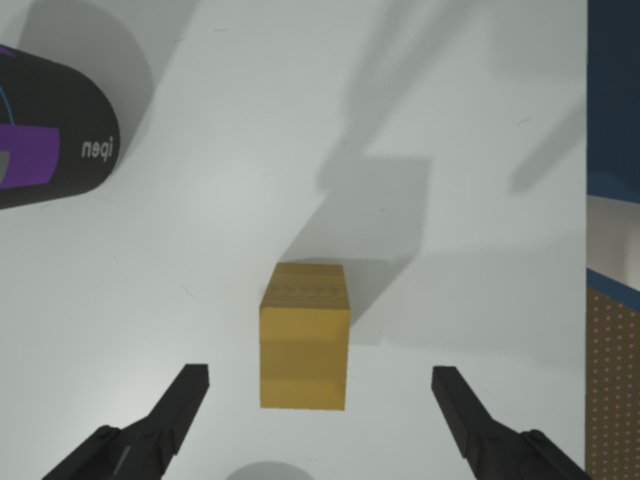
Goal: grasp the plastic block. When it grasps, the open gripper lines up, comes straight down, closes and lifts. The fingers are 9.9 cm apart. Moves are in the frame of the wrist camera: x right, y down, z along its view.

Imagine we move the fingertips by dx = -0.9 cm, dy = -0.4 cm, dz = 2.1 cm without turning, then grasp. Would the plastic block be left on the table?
No.

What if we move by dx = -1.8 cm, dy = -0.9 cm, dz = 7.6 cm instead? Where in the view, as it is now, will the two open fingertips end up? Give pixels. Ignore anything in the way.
(216, 318) and (367, 319)

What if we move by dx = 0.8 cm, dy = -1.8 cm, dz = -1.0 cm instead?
(221, 340) and (458, 342)
